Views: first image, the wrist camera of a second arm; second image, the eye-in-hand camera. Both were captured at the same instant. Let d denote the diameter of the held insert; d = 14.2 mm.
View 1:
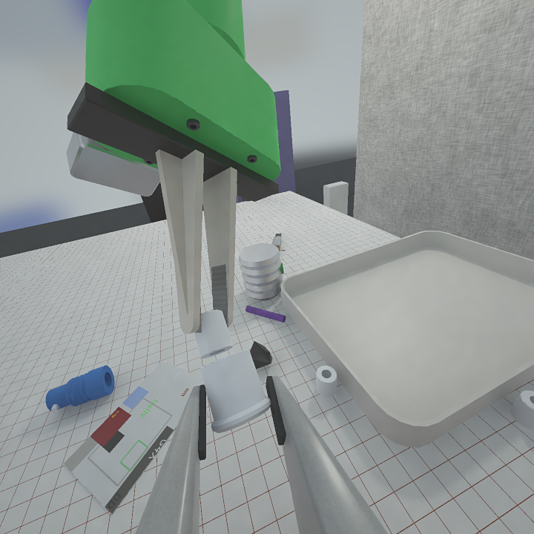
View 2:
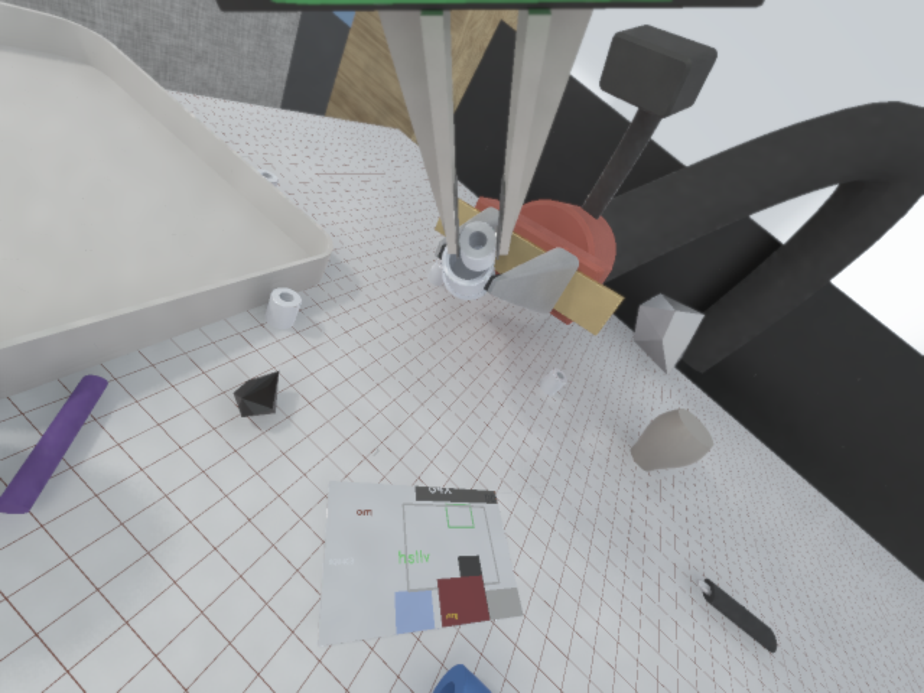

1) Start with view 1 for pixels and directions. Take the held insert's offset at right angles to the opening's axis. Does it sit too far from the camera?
No.

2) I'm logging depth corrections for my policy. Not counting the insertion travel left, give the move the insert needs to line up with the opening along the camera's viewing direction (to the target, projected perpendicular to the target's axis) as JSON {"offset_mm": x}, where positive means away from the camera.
{"offset_mm": 4}
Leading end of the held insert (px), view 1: (217, 352)
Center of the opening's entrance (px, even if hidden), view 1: (225, 358)
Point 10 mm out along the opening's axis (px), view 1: (218, 336)
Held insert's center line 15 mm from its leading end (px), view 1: (207, 319)
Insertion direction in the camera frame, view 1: [0.36, 0.86, -0.36]
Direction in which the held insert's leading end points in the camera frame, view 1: [0.35, 0.85, -0.39]
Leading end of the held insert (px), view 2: (478, 254)
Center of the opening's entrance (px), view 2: (468, 259)
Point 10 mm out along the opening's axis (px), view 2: (467, 252)
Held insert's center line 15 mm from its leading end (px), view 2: (477, 241)
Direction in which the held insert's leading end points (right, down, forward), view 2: [0.06, 0.05, 1.00]
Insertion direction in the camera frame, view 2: [0.03, 0.07, 1.00]
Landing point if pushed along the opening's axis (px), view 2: (478, 256)
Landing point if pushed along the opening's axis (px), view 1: (219, 360)

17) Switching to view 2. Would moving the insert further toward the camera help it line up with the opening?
Yes

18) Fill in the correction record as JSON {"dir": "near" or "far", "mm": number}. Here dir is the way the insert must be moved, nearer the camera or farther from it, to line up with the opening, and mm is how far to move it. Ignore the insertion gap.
{"dir": "near", "mm": 1}

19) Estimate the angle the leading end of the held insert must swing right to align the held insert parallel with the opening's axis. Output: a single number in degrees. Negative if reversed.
-2

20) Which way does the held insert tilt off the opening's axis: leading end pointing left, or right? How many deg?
Right, 2°
